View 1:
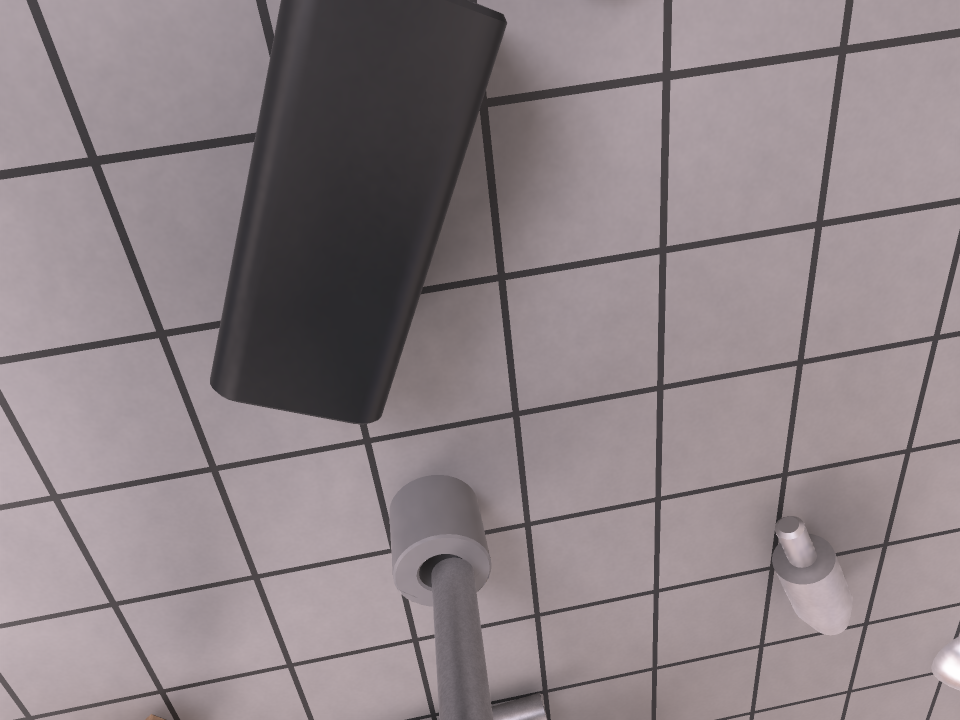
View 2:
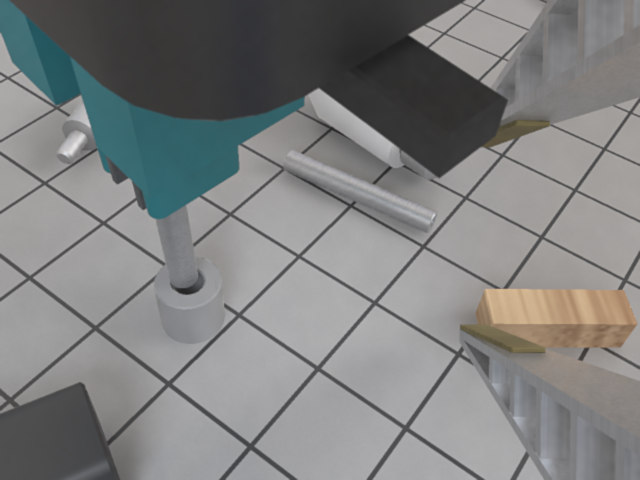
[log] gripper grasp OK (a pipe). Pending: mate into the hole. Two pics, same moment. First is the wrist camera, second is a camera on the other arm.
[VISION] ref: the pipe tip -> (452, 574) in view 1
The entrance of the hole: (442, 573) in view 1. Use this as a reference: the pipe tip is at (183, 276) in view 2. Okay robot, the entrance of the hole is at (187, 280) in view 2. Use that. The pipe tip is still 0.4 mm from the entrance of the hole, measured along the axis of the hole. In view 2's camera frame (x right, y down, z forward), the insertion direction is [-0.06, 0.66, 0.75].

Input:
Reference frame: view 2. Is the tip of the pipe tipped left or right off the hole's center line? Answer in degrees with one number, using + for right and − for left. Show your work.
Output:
Tip at (183, 276)
20 mm back along its center line: (173, 225)
If it were straight, that would be at (175, 220)
The difference has a component of 2.4 px left
At about 4.64 px/mm, that's 2.4 / 4.64 = 0.5 mm
Its rear end leans asin(0.5 / 20) = 1° that way, so its tip points right
Answer: +1
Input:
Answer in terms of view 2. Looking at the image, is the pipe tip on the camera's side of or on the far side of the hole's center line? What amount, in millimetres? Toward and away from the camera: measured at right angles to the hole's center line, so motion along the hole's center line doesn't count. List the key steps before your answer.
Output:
View 2: tip at (183, 276), hole at (187, 280)
View 1: tip at (452, 574), hole at (442, 573)
Let g be the gap along the axis, d the offset away from view 2's camera, and s the offset to the right in view 2
s ≈ -0.8 mm
In view 2 it looks 1.3 mm out along the axis: 0.62 g + 0.79 d = 1.3
In view 1 it looks 1.5 mm across the axis (right is positive): 0.79 d - 0.61 s = 1.5
Solving: g = 0.5 mm, d = 1.3 mm
Answer: 1.3 mm to the far side
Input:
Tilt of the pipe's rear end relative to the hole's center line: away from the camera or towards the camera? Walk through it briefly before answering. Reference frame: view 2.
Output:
If it were straight, the pipe would be seen about 39° from end-on
It's seen about 34° from end-on
Its rear end leans 39 - 34 = 5° towards the camera, so its tip points away from the camera
Answer: towards
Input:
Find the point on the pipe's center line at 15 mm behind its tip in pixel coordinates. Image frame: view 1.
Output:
(459, 647)
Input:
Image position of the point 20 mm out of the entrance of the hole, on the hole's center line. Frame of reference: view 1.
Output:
(457, 680)
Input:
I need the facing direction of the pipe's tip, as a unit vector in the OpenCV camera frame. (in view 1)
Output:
[-0.10, -0.44, 0.89]
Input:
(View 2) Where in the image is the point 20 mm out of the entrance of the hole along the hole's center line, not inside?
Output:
(179, 225)
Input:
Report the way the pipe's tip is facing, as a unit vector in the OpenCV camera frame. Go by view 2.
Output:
[-0.05, 0.60, 0.80]
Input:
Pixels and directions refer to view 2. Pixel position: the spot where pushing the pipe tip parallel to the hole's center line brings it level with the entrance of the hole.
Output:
(183, 277)
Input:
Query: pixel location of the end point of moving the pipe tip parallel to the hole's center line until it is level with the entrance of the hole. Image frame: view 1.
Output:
(452, 572)
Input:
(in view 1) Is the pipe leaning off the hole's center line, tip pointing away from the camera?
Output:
yes
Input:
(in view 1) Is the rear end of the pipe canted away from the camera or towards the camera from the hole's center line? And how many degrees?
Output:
4 degrees towards
